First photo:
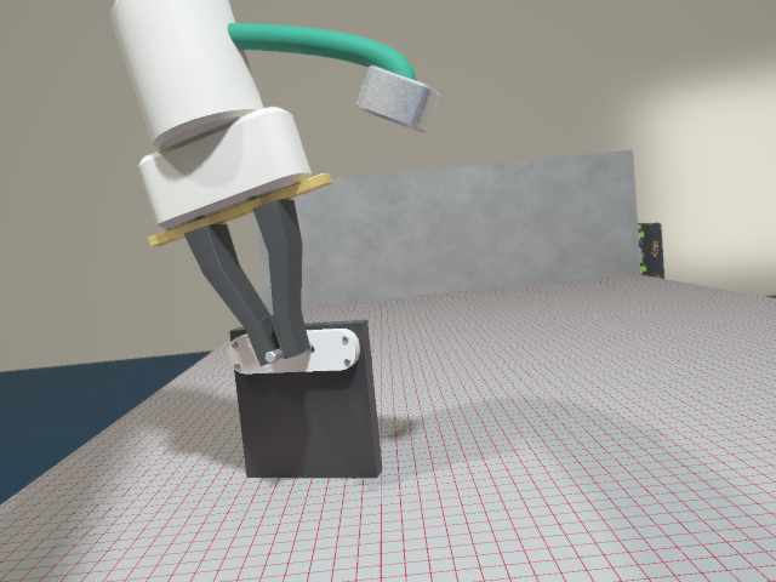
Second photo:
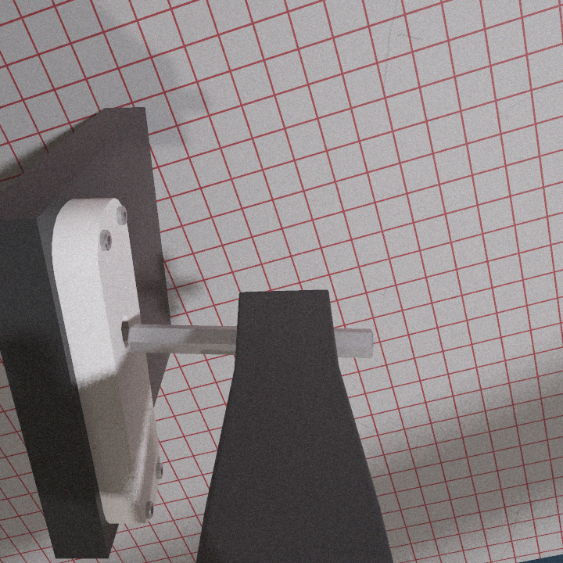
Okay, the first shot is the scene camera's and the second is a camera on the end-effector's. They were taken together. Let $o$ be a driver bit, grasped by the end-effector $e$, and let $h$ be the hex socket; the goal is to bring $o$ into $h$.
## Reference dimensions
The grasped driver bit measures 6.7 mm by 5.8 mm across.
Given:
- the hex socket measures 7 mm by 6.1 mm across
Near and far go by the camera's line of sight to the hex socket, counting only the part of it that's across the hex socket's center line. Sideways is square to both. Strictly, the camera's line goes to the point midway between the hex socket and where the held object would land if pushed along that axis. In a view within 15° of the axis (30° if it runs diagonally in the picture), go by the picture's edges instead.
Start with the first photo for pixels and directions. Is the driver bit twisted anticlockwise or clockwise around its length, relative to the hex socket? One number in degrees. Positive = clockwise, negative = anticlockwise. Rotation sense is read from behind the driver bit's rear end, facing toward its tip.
-12
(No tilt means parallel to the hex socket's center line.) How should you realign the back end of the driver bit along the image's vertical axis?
Tilt it down
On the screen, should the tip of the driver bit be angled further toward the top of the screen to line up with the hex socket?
Yes
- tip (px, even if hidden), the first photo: (307, 344)
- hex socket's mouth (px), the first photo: (310, 349)
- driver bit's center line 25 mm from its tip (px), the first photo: (291, 349)
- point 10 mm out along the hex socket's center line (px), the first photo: (304, 352)
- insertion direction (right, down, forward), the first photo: [0.25, -0.10, 0.96]
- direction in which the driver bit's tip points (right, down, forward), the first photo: [0.26, -0.04, 0.97]
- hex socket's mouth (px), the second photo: (125, 328)
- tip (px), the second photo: (131, 338)
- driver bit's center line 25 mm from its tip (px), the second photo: (240, 340)
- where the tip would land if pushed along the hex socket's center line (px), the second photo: (121, 338)
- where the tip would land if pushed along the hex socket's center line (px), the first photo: (308, 343)
